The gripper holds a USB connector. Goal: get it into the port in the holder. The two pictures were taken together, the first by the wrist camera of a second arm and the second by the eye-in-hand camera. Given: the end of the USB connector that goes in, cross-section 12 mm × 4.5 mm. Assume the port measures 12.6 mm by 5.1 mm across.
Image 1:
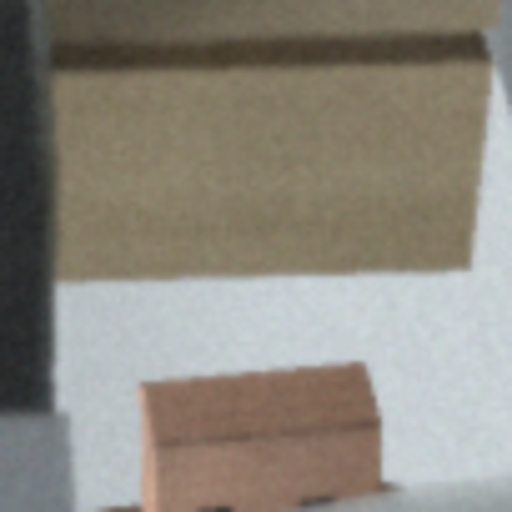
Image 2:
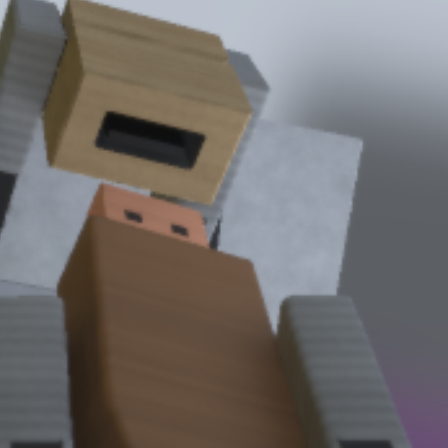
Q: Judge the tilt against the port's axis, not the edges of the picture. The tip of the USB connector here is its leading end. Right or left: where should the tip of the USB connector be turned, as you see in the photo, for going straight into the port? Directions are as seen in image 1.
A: right
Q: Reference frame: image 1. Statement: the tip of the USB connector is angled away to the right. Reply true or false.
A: false
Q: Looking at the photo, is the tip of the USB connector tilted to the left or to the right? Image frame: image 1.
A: To the left.
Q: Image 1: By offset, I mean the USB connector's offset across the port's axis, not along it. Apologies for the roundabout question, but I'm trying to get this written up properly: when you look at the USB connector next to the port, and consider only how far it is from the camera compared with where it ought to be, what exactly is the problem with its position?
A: It's too close to the camera
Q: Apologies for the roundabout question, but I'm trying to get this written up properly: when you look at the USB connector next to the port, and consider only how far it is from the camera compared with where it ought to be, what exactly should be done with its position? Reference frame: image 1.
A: Move it farther from the camera
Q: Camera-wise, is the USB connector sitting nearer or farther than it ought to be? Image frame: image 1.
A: nearer
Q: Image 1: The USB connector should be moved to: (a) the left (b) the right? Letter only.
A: a
